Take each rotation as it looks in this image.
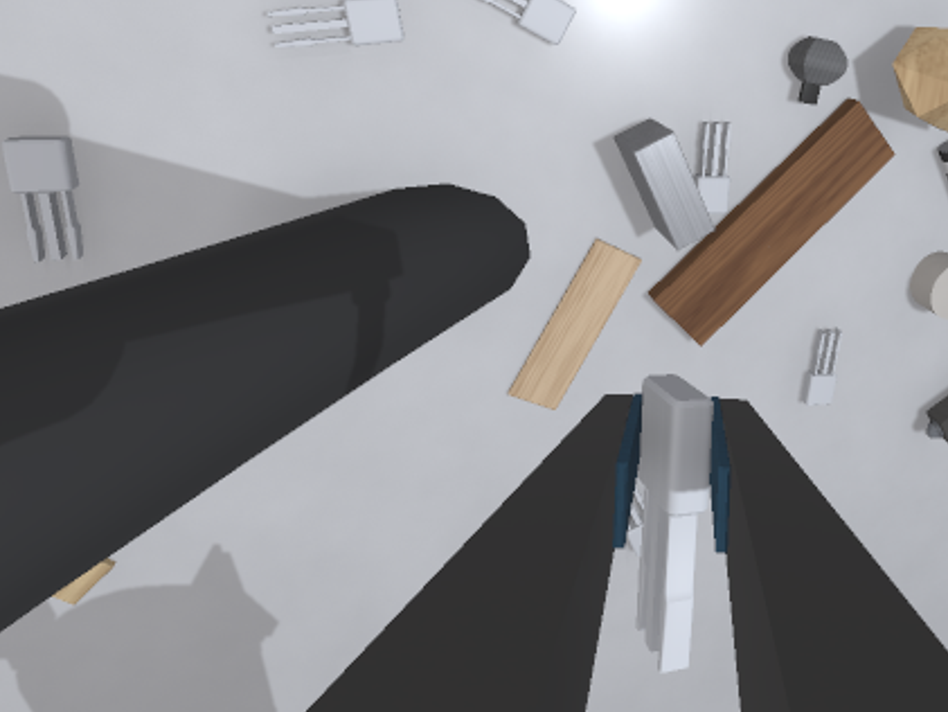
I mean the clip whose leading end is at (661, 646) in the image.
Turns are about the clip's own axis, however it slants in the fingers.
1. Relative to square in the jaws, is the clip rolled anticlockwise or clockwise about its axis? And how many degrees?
anticlockwise, 22°
